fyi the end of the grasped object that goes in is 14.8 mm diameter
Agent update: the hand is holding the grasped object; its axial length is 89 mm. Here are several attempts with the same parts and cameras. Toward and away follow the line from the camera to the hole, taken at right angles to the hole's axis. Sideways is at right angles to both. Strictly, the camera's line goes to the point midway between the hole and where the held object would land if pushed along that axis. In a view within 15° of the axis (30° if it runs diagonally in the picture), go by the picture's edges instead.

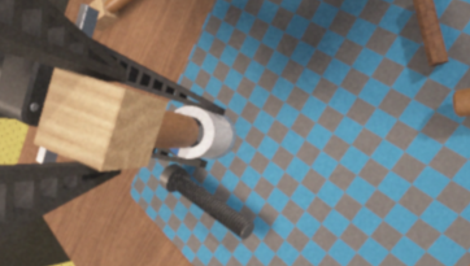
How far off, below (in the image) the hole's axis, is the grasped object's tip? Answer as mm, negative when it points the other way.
0

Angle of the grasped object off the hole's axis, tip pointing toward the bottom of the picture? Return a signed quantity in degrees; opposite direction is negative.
0

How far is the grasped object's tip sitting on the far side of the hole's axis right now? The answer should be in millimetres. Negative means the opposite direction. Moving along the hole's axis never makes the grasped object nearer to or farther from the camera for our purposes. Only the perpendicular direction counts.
0

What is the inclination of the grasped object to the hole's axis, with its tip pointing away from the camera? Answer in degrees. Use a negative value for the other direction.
0

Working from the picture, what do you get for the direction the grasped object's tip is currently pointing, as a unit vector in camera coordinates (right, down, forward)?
[0.39, -0.01, 0.92]

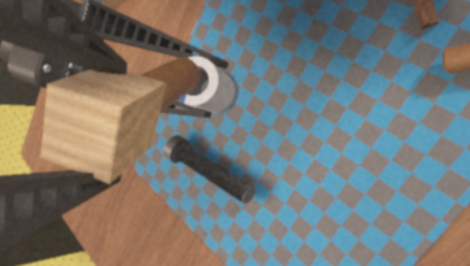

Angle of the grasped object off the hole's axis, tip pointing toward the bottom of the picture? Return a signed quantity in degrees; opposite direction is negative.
-17

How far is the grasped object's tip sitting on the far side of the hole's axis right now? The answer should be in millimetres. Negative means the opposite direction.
-3

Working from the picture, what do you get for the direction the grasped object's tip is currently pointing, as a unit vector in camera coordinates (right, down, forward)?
[0.39, -0.33, 0.86]
